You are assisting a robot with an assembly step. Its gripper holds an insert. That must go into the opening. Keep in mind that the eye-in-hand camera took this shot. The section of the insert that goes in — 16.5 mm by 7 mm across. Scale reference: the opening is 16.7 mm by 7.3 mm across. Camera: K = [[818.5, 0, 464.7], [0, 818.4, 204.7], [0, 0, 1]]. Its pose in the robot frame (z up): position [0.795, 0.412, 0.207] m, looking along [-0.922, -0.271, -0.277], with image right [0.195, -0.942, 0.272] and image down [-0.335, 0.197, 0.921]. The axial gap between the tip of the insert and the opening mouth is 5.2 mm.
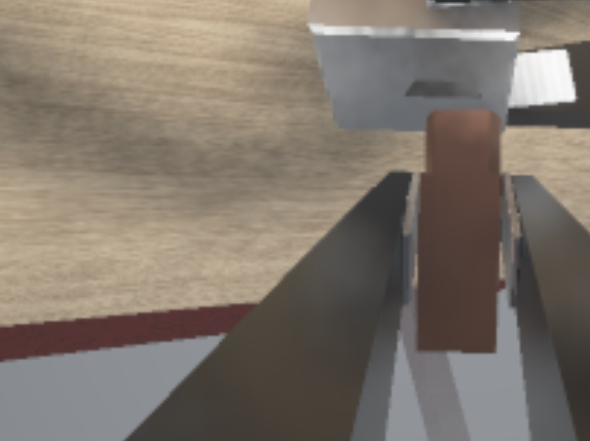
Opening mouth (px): (443, 89)
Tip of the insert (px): (463, 113)
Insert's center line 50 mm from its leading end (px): (456, 351)
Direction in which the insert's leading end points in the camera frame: [0.03, -0.99, 0.14]
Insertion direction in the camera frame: [0.02, -0.93, 0.36]
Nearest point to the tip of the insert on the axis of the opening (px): (442, 110)
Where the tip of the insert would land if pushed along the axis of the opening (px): (463, 92)
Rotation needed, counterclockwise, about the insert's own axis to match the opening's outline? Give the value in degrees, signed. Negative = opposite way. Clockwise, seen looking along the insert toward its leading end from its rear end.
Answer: -4.4
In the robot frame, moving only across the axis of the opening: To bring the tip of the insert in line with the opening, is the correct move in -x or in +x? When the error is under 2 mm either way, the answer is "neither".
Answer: neither
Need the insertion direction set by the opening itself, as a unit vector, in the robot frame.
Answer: [-0.02, -0.30, -0.95]
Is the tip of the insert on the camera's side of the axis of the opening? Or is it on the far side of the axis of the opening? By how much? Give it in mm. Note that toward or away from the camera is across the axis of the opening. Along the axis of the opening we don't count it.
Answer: Far side, 0.9 mm
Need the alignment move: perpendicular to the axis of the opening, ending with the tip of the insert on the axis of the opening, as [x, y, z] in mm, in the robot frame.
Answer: [0.1, 4.2, -1.3]
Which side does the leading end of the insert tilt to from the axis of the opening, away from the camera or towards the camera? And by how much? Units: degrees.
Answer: Towards, 12.9 deg
